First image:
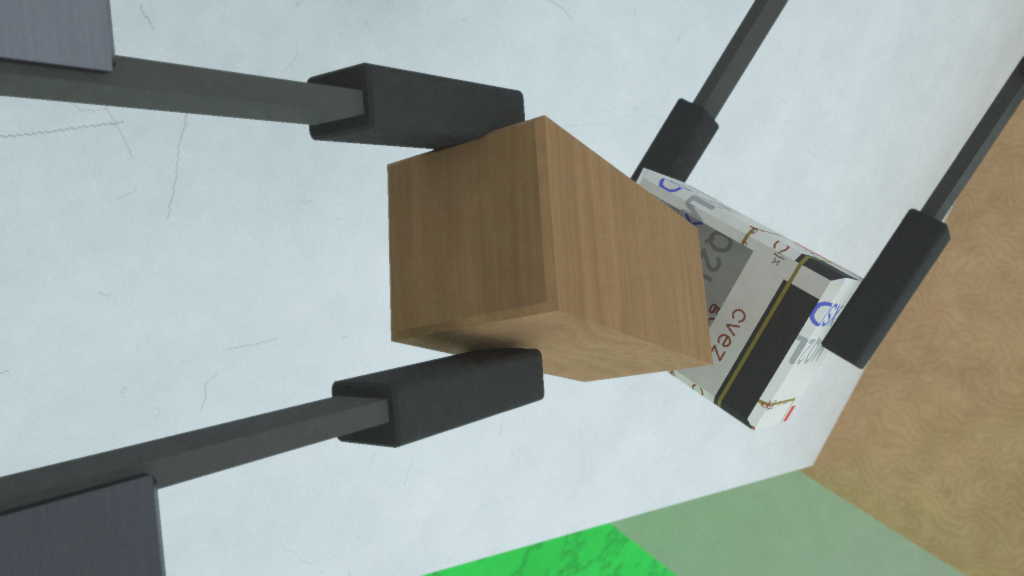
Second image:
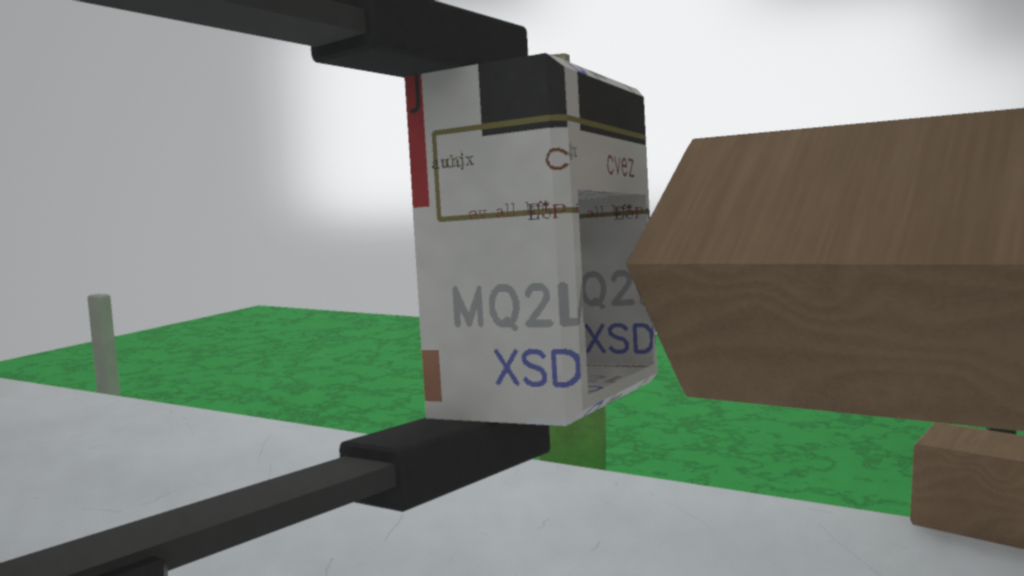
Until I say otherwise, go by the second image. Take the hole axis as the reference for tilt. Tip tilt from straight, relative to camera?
9° away from the camera.
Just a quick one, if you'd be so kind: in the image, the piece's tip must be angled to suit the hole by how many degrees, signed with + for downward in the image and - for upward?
+2°
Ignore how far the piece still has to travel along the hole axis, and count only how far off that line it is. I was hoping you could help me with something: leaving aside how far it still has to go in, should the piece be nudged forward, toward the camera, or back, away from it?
forward
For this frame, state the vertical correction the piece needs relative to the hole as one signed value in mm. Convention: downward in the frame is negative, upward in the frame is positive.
-2.6 mm
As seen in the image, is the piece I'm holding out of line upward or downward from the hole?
upward
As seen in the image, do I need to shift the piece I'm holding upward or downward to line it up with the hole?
downward
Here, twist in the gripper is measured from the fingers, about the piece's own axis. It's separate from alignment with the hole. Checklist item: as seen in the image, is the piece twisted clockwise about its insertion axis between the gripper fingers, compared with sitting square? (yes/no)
No
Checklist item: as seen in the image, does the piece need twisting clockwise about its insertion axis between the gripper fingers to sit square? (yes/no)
Yes
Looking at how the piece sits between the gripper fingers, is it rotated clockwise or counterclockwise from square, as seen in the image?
Counterclockwise
